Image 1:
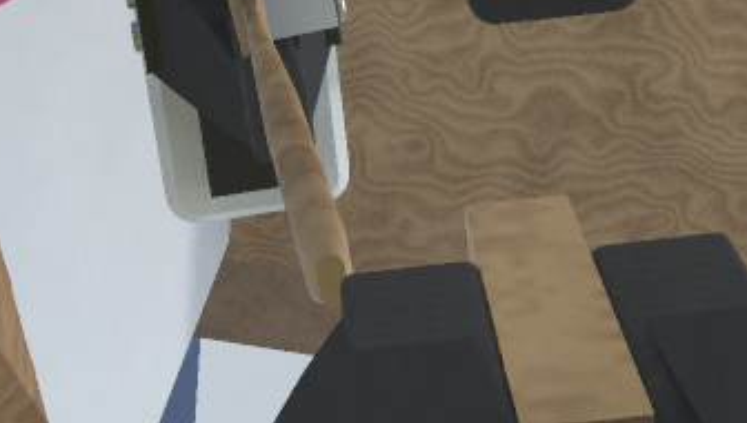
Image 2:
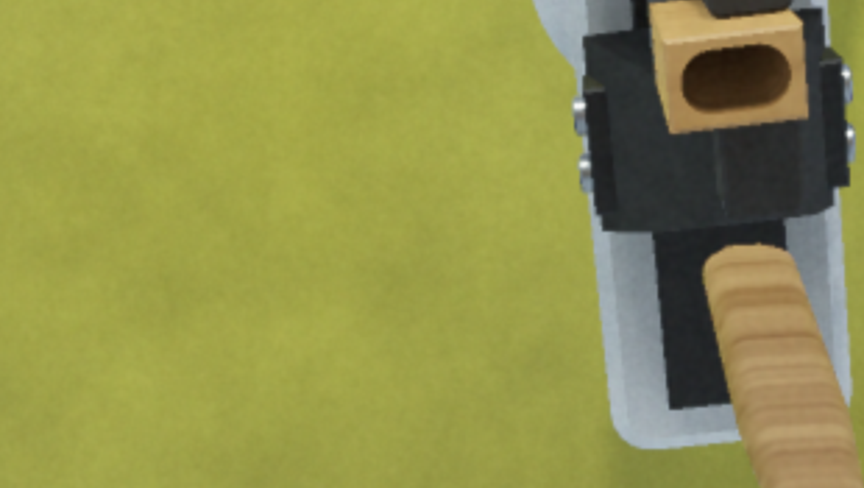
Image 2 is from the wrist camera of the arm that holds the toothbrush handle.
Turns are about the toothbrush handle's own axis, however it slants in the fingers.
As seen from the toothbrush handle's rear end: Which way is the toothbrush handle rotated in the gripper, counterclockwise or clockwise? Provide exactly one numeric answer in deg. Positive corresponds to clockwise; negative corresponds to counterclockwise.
3
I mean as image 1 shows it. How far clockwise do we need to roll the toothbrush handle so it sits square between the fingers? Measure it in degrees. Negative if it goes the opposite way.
3
